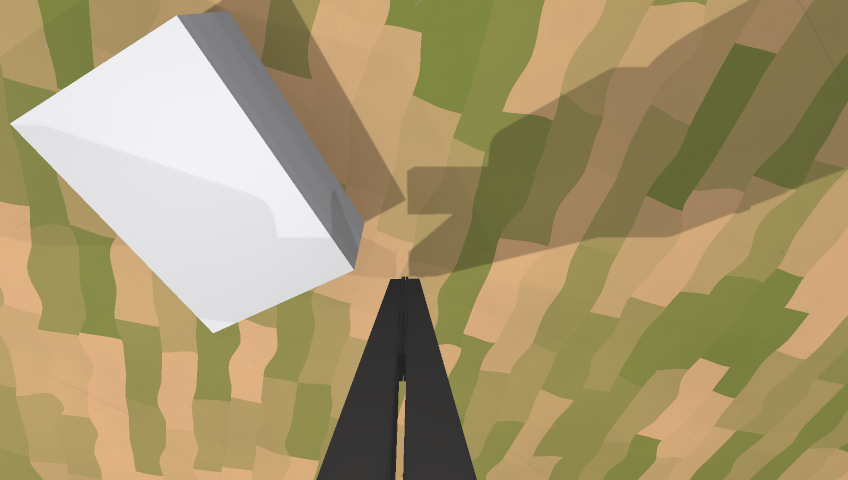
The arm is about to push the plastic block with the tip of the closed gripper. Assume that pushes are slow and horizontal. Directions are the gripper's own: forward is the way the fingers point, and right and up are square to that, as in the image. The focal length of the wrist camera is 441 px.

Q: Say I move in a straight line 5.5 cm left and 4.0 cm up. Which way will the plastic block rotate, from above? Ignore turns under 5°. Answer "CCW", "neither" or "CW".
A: neither
